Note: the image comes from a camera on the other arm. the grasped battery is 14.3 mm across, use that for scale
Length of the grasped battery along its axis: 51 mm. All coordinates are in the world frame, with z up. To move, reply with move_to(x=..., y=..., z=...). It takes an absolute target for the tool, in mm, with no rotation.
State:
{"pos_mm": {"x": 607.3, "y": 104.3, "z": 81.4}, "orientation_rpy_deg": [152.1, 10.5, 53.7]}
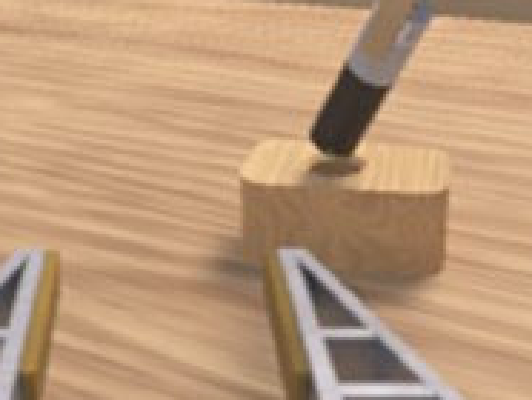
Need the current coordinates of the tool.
{"x": 607.3, "y": 104.3, "z": 81.4}
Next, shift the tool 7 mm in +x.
move_to(x=614.3, y=104.3, z=81.4)
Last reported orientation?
[152.1, 10.5, 53.7]
